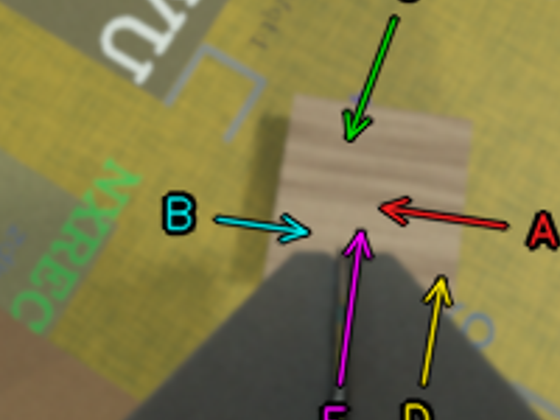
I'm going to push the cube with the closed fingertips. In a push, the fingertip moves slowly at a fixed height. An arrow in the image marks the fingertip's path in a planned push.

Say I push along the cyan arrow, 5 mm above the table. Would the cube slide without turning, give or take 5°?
No.
